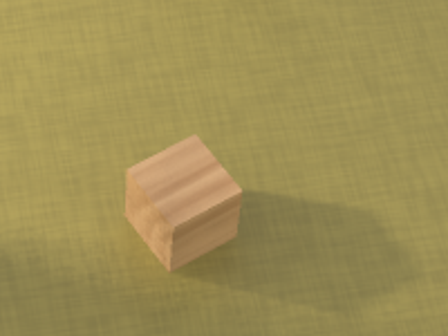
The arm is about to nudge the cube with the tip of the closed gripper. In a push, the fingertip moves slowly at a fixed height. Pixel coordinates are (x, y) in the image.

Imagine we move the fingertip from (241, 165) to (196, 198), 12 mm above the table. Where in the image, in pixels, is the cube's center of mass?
(182, 203)

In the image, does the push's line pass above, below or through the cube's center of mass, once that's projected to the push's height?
Through it

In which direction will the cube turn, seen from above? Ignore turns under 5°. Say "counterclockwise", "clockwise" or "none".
none
